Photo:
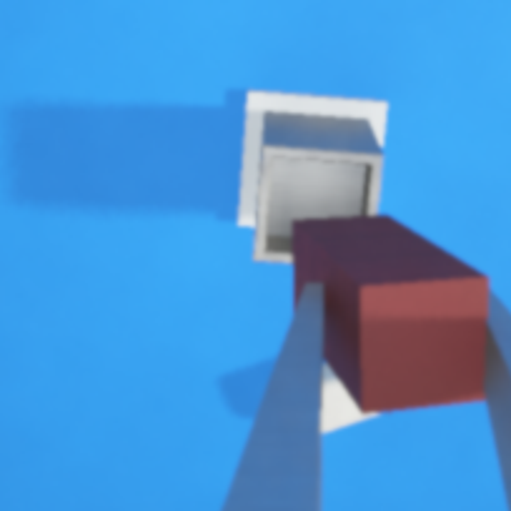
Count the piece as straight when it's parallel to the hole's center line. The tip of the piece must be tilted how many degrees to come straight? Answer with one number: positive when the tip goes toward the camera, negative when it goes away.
+6.3°
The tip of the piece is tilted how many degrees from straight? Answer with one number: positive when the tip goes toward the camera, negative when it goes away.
-6.3°
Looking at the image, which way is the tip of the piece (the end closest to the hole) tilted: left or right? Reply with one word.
left
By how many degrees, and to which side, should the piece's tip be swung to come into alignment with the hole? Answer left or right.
10.3 degrees, right
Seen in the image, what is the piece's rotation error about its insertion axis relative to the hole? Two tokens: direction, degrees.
anticlockwise 5.2
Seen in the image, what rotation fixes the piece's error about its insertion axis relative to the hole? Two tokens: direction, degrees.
clockwise 5.2
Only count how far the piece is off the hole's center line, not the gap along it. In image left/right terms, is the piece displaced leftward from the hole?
No
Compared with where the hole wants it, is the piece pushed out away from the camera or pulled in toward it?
Pushed out
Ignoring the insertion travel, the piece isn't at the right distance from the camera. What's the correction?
Bring it closer to the camera.
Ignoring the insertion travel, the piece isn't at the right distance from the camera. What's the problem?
It's too far from the camera.
